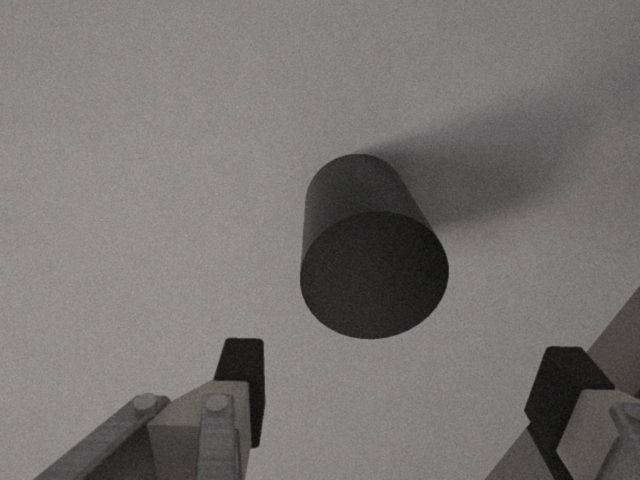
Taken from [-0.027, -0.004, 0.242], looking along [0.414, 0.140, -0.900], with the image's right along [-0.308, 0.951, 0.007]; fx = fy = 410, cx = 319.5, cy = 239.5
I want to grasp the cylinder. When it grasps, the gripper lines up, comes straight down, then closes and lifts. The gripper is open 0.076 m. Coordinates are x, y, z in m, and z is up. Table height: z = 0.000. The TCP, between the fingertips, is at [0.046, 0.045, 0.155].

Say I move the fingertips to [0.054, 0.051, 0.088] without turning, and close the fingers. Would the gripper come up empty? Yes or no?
No
